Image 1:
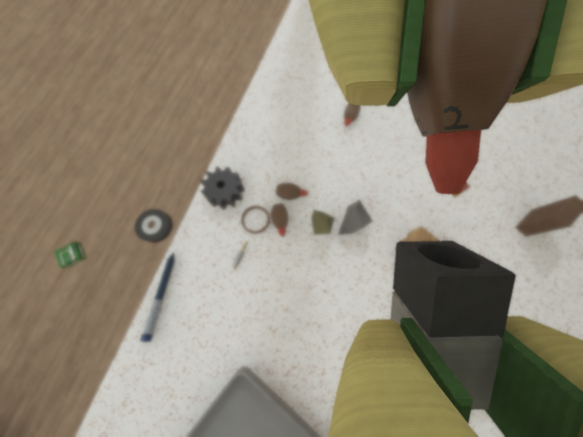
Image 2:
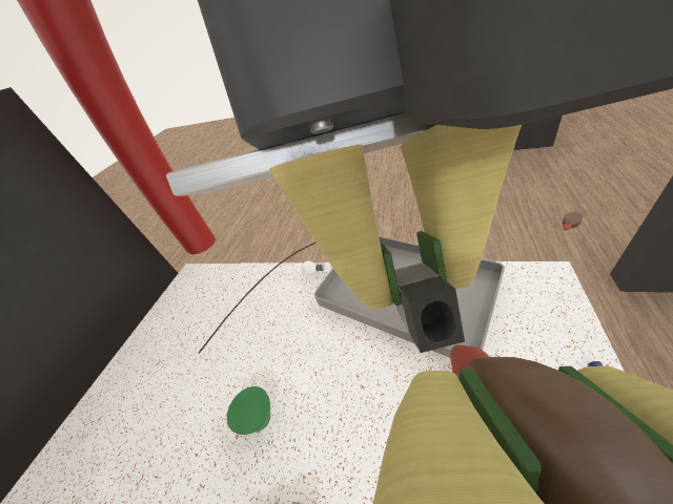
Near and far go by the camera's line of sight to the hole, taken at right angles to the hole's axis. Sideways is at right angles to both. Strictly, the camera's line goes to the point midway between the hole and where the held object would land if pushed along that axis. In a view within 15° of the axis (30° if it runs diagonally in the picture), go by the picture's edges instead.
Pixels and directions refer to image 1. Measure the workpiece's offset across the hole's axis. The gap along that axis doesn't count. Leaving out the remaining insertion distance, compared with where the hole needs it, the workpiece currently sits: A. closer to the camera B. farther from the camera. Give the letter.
B
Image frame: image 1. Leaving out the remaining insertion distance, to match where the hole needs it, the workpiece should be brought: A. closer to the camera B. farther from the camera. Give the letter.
A
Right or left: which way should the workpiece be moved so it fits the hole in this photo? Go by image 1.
right
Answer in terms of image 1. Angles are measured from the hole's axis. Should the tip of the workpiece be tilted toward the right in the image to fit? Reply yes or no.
no
